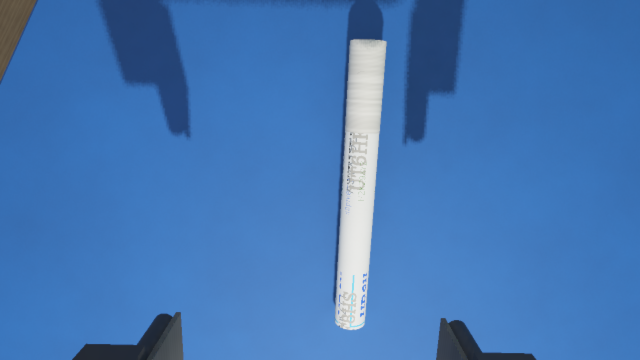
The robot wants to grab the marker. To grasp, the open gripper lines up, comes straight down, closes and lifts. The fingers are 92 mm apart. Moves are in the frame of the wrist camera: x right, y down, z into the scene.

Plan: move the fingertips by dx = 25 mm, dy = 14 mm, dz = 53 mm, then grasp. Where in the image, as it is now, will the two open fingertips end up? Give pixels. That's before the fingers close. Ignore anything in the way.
[270, 324] and [456, 328]

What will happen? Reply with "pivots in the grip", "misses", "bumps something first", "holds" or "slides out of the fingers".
misses

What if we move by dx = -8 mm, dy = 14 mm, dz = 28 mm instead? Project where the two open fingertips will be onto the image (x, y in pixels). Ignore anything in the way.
[186, 346] and [399, 350]

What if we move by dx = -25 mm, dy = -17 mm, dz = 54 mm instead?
[171, 260] and [356, 265]

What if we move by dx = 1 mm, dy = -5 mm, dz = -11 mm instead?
[174, 335] and [449, 341]
